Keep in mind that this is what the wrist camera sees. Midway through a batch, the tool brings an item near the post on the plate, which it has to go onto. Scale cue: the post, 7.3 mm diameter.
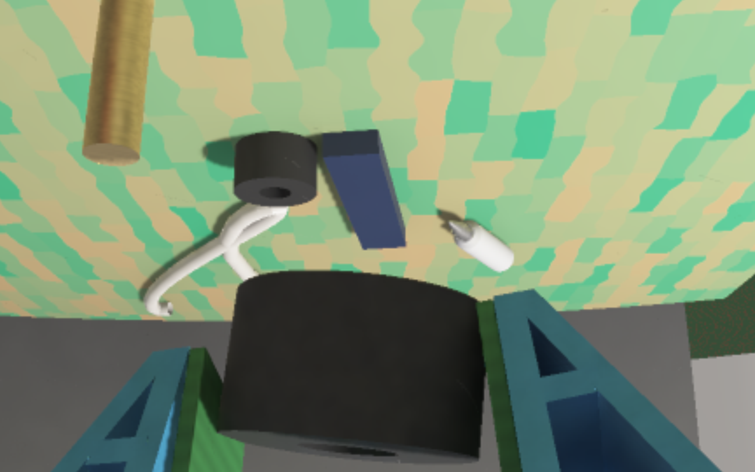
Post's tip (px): [110, 155]
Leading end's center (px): [363, 304]
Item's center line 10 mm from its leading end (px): [352, 401]
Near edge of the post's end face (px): [108, 143]
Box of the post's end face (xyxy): [82, 143, 139, 166]
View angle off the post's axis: 67.8°
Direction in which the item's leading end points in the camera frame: [0.11, -0.88, 0.46]
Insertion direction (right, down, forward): [-0.01, -0.88, 0.48]
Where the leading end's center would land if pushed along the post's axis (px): [359, 106]
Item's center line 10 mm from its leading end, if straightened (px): [364, 402]
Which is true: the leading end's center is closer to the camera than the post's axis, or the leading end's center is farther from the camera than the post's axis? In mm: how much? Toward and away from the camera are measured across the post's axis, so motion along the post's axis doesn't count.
Closer, 17.3 mm
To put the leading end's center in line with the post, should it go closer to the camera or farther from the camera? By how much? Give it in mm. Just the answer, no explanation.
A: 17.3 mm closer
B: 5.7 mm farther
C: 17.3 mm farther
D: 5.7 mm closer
C
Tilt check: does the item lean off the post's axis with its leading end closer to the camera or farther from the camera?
Closer
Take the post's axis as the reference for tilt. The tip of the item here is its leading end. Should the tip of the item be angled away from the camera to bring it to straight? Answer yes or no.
yes
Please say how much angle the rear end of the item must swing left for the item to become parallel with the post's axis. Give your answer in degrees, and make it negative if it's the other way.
-6.6
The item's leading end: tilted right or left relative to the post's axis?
Right
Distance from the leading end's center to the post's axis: 33.4 mm
